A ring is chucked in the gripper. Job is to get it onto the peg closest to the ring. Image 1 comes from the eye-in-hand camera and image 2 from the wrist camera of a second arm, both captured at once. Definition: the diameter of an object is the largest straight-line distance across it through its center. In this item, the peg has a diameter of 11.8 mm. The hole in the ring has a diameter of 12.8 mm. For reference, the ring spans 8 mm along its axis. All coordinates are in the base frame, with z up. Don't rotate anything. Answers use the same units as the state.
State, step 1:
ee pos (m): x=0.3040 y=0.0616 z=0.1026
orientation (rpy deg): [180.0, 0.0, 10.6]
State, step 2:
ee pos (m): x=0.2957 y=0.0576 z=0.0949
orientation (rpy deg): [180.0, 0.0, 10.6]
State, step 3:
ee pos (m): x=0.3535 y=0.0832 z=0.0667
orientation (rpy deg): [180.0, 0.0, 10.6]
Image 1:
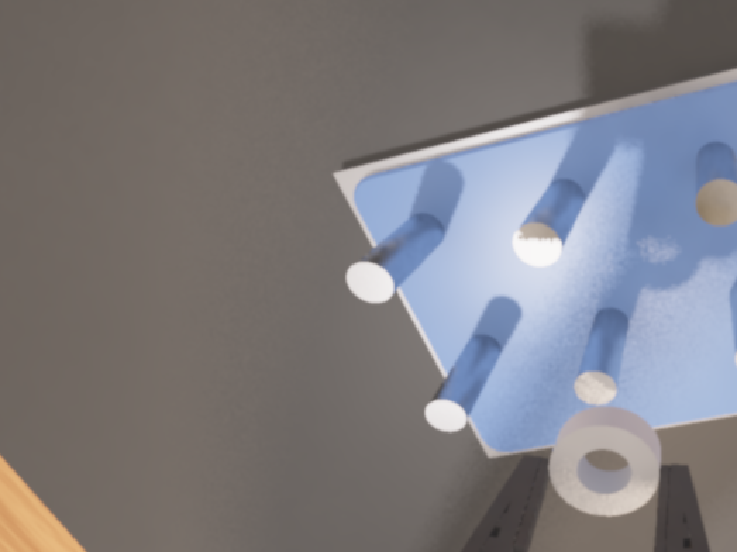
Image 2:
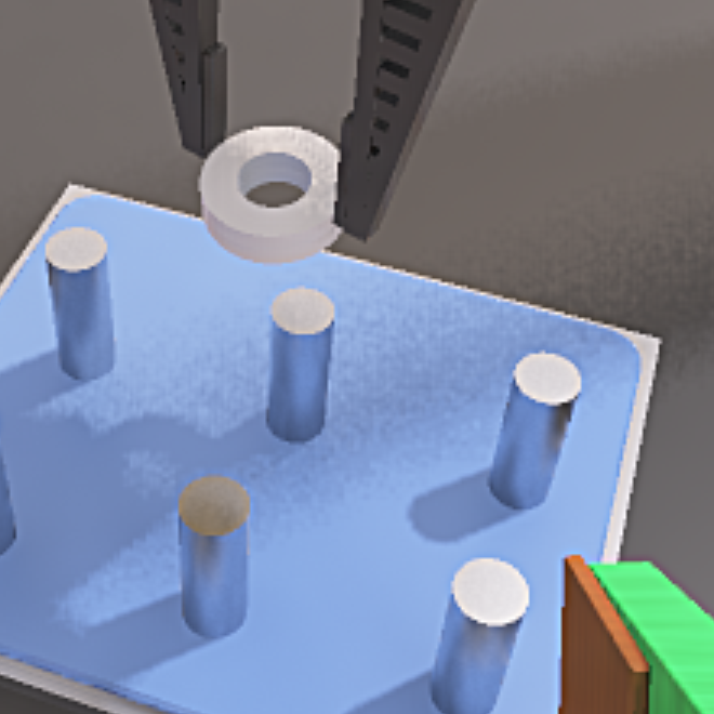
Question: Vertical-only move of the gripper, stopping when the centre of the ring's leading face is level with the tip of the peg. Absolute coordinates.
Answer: x=0.3535 y=0.0832 z=0.0448
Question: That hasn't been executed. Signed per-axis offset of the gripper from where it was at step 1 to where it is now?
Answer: x=0.0495 y=0.0216 z=-0.0359
